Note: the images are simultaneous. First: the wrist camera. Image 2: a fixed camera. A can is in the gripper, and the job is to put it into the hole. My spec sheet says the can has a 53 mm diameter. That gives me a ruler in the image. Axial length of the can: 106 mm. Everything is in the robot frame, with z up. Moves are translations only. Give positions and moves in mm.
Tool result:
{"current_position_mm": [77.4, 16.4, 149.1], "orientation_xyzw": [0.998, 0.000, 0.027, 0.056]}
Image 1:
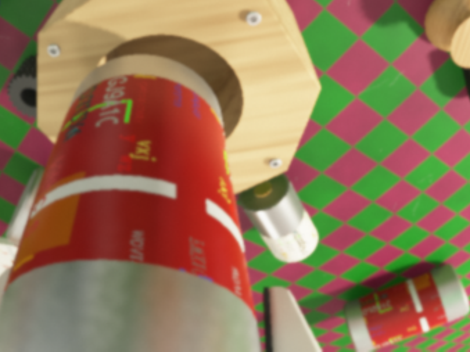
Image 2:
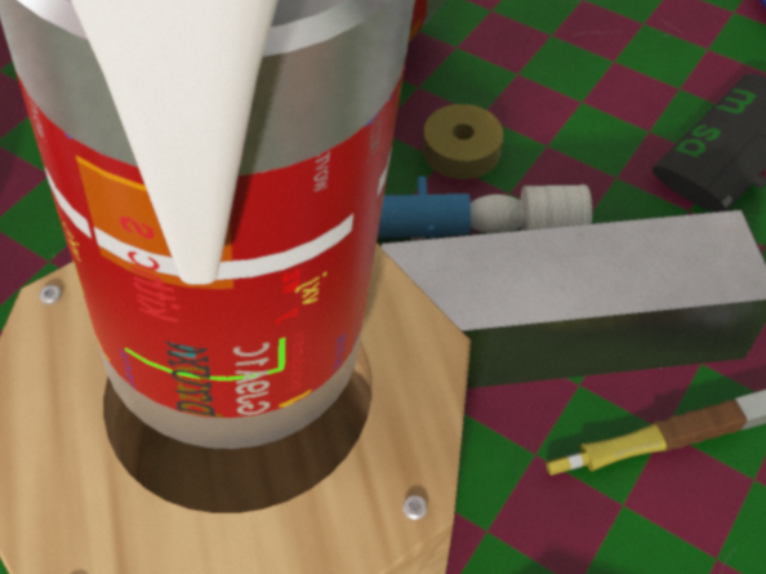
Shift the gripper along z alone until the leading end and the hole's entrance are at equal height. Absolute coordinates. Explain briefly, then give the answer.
Now at [77.4, 16.4, 149.1]
Move by [0.0, 0.0, -10.8]
x: 77.4 + 0.0 = 77.4
y: 16.4 + 0.0 = 16.4
z: 149.1 - 10.8 = 138.3
Answer: [77.4, 16.4, 138.3]
